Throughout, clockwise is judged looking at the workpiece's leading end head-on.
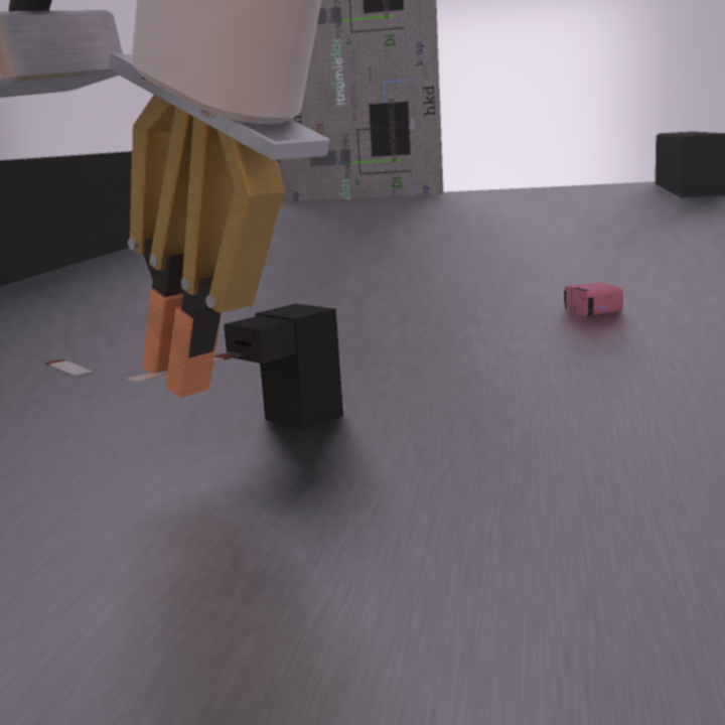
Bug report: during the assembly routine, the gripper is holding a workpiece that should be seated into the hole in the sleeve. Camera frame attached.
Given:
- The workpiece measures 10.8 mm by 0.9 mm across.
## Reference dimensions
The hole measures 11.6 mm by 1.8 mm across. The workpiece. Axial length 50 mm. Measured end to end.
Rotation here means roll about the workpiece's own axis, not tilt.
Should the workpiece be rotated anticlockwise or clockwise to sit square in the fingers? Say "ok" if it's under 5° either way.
anticlockwise
